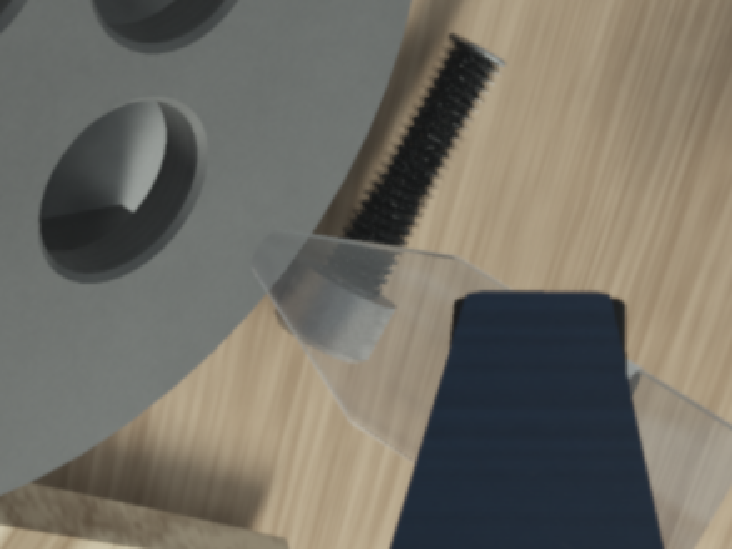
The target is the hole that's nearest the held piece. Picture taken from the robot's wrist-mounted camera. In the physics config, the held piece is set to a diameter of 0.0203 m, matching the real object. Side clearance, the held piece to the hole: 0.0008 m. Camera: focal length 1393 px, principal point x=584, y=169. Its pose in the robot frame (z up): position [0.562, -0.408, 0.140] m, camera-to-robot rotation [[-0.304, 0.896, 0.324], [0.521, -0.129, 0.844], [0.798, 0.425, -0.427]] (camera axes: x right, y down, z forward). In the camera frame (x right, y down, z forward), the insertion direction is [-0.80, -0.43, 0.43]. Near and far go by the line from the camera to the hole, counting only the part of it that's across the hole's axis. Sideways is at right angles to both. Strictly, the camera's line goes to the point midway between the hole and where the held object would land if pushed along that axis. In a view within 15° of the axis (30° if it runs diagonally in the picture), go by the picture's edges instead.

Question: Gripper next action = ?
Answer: Swing the held piece's back end 14° nearer to the camera, pivoting on its tip. Move the held piece 2.9 mm toward the bottom of the picture and 2.8 mm further from the camera. Then push it straight in.
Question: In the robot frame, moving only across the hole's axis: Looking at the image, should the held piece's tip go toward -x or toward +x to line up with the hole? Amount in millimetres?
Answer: 3.9 mm +x
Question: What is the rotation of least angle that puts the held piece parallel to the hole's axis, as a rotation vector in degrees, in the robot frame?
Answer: [12, -7, 0]
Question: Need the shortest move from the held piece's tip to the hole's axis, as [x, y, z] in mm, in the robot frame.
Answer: [3.9, 0.8, 0.0]
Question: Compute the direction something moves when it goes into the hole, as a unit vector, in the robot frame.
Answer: [0.00, 0.00, -1.00]
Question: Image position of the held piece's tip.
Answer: x=266, y=250
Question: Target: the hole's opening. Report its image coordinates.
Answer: x=127, y=191
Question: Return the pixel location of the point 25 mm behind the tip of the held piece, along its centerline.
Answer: x=461, y=373
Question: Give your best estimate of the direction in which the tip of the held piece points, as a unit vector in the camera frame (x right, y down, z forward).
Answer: [-0.84, -0.50, 0.20]
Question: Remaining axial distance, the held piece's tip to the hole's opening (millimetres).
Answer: 22.3 mm
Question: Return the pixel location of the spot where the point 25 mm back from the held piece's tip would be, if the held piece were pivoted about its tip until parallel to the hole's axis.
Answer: x=444, y=364
